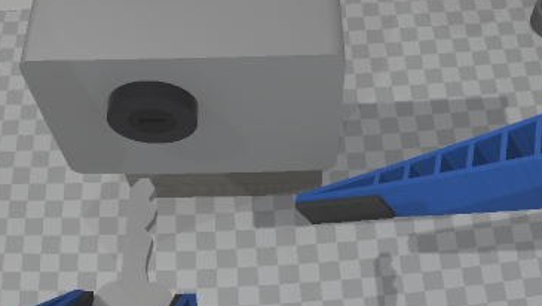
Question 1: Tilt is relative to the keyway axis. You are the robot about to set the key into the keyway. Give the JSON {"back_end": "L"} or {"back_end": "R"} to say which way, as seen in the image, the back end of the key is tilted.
{"back_end": "L"}
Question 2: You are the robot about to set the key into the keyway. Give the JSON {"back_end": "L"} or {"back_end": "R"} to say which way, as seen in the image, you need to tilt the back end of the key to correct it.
{"back_end": "R"}
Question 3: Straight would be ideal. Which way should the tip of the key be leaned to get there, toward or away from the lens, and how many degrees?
Toward the lens, 3°
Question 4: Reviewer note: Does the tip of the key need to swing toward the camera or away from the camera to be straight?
The tip needs to swing 3° toward the camera.
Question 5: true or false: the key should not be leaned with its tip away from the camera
true
